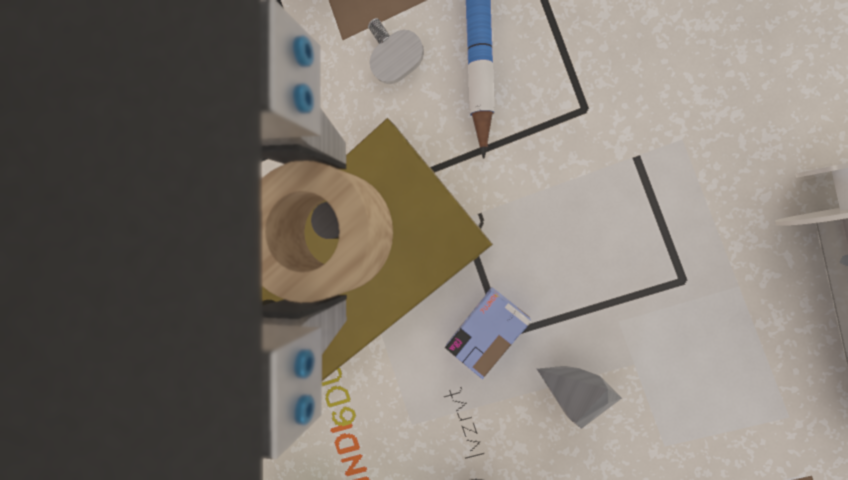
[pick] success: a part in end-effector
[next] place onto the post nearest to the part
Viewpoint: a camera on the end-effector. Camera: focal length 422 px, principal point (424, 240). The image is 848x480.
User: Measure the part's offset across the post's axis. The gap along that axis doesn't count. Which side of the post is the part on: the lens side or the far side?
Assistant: the lens side

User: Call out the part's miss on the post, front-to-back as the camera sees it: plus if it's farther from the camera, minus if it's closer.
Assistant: -5.3 mm

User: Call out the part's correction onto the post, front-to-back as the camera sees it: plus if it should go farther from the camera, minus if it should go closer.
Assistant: +5.3 mm

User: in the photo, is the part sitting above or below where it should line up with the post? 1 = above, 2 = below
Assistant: 2

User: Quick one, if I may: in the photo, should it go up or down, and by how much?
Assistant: Up, 3.5 mm
